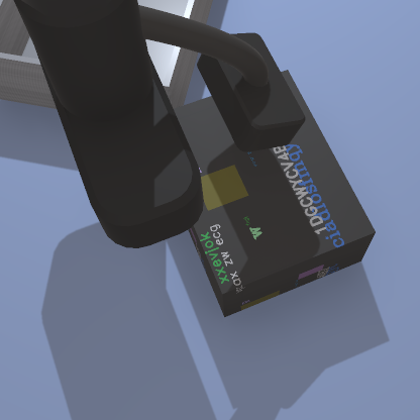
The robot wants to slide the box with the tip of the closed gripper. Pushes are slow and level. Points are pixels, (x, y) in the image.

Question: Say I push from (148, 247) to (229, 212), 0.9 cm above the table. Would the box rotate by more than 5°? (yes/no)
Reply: no
